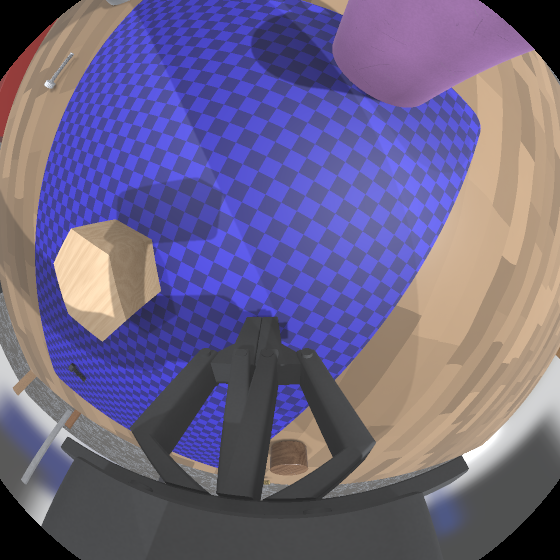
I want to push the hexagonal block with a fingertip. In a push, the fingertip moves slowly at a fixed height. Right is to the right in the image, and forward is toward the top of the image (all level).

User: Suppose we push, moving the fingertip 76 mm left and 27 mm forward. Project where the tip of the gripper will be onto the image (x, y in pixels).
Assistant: [134, 278]

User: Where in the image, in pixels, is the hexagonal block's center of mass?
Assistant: [105, 277]

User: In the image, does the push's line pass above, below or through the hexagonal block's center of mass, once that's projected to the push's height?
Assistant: Through it

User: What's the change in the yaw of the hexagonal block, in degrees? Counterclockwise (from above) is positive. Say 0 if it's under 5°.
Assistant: 0

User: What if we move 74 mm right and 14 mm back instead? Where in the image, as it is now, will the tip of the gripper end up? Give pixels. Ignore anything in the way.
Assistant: [384, 342]

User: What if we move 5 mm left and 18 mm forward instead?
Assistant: [252, 296]

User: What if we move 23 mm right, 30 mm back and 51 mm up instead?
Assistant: [311, 439]

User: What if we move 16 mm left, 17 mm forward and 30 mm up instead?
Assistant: [215, 329]
